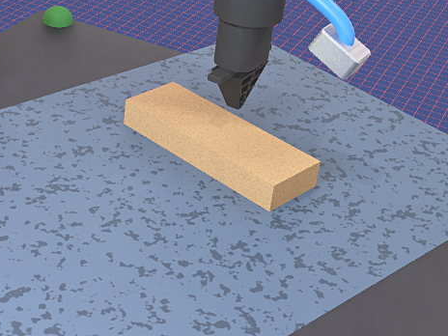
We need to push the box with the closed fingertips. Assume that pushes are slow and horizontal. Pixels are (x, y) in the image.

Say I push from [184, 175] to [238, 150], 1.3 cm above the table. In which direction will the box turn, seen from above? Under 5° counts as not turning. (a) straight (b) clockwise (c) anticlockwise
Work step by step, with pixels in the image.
In the image, it goes mostly right.
The center of mass is at [217, 141].
The push's line passes below the center of mass.
Pushing right, below the center of mass, turns it counterclockwise.
Answer: c
